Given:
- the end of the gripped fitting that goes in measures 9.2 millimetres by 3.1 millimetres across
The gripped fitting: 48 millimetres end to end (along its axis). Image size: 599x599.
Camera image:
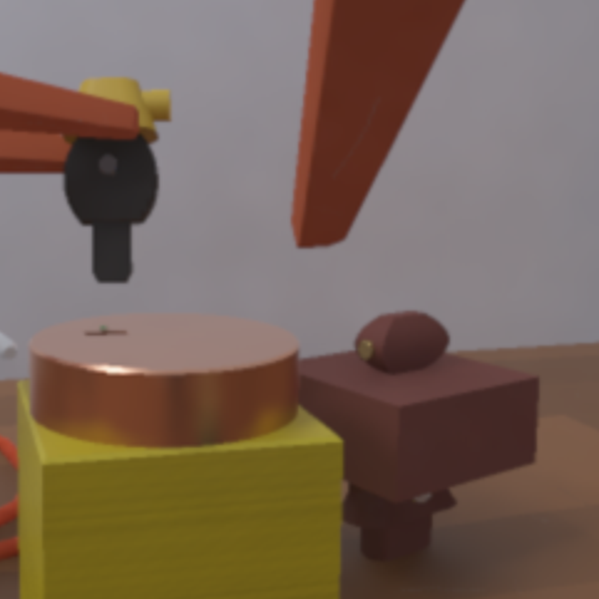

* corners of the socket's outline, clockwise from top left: (84, 332), (126, 330), (129, 333), (86, 335)
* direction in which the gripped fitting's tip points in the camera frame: [0.03, 0.98, -0.19]
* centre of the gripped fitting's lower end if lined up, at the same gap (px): (106, 282)
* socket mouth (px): (106, 332)
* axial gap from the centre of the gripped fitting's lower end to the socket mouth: 12 mm
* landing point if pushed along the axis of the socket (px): (112, 332)

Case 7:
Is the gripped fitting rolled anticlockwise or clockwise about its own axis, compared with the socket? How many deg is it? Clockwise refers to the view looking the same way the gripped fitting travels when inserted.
Hard to tell from this view: probably between 34 degrees clockwise and 4 degrees clockwise. A closer look or another angle would help.

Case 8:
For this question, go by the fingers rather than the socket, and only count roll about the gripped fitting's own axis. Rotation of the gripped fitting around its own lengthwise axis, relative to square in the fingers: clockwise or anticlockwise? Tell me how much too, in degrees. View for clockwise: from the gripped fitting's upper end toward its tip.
Unclear from this view: somewhere between 30 degrees clockwise and 1 degree clockwise. A closer look or another angle would help.
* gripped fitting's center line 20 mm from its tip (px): (111, 199)
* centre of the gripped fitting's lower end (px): (112, 282)

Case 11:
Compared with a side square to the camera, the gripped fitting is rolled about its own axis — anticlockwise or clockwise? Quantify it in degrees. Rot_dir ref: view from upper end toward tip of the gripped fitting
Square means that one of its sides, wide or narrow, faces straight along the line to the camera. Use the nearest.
Can't tell exactly from this view: somewhere between 27 degrees clockwise and 2 degrees anticlockwise. I'd look again from closer, or from another side.

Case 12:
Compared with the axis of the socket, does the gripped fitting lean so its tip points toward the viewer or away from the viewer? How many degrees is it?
18 degrees toward
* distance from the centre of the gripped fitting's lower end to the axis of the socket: 1 mm
